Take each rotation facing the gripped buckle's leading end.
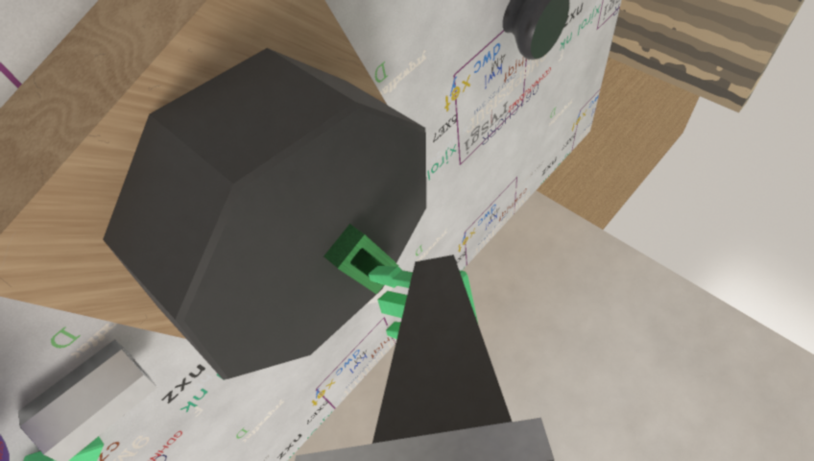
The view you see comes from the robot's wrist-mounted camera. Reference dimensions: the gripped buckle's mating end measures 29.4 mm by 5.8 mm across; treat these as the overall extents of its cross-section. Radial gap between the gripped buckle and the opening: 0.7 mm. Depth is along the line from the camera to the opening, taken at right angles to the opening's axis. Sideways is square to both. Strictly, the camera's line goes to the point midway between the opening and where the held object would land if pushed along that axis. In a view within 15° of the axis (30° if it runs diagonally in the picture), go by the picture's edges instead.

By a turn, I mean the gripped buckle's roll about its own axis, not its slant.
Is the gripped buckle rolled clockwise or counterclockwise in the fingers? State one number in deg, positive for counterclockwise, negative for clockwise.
-3
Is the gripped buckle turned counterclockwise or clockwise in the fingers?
Clockwise
